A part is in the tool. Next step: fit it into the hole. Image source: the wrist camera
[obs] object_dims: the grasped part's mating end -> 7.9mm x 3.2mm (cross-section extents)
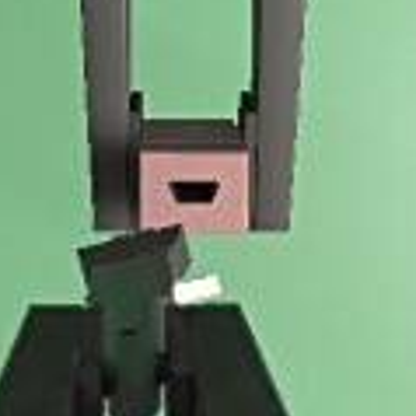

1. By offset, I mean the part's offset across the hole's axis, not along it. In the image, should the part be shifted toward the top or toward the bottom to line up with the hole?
Toward the top

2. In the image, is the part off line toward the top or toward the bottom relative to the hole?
Toward the bottom

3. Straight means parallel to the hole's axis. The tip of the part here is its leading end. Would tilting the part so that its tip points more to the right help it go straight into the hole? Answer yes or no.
yes

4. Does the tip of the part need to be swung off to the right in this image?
Yes.

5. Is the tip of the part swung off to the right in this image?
No.

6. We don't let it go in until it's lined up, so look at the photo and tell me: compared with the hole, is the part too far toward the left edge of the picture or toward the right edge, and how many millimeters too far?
Toward the left edge, 10 mm

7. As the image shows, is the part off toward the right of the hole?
No

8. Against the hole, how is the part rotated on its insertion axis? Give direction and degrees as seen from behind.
Anticlockwise 13.9°
